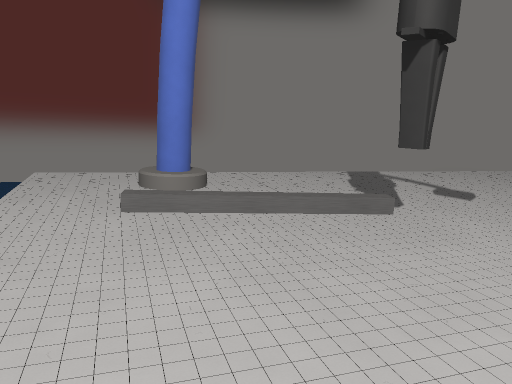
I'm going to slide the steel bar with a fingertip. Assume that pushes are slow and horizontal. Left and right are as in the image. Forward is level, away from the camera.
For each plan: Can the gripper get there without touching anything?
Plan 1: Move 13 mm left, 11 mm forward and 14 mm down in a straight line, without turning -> Yes.
